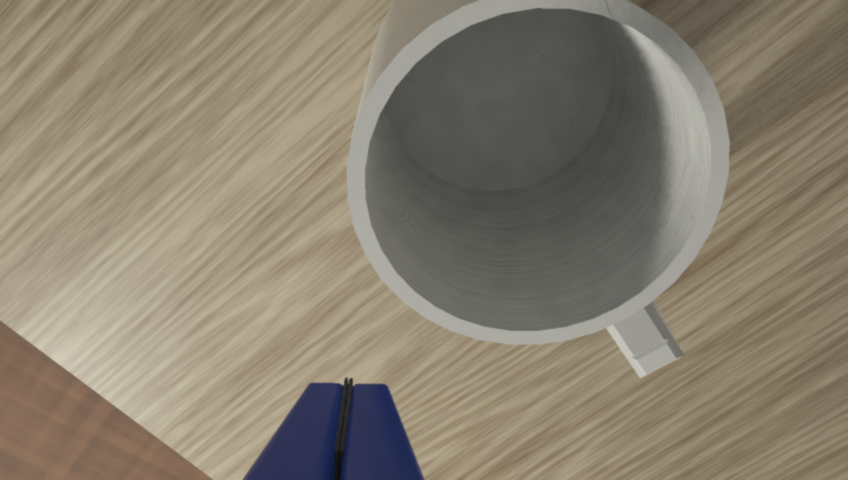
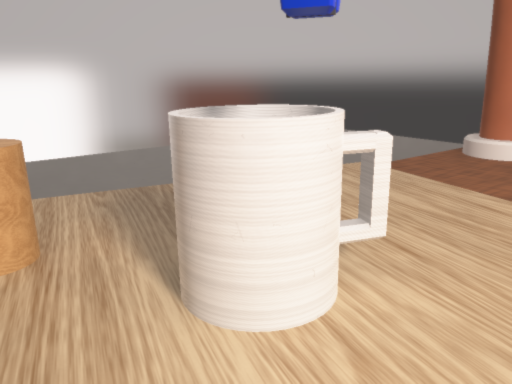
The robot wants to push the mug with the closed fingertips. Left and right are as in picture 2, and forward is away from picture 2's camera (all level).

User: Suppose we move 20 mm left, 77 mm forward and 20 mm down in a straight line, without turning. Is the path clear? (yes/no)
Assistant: yes
